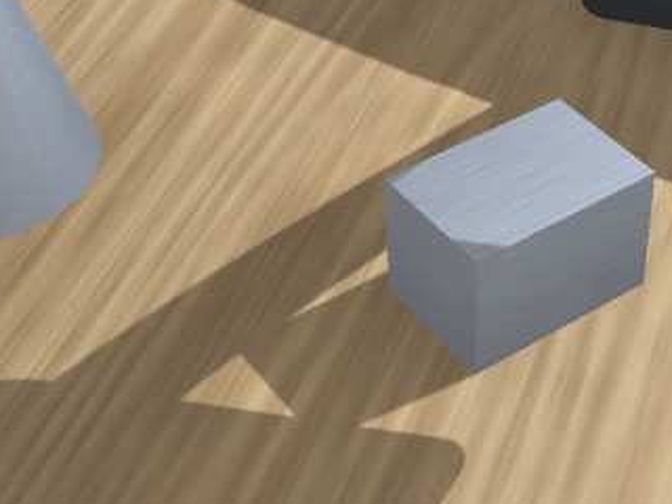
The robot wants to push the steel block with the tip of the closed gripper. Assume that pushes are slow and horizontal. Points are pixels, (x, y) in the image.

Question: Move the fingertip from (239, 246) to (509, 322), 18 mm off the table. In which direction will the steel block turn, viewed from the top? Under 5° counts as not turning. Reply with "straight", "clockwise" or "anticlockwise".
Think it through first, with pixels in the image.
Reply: In the image, it goes mostly right.
The center of mass is at (518, 232). Projected to the push's height, it's at (518, 226).
The push's line passes below the center of mass.
Pushing right, below the center of mass, turns it counterclockwise.
Answer: anticlockwise
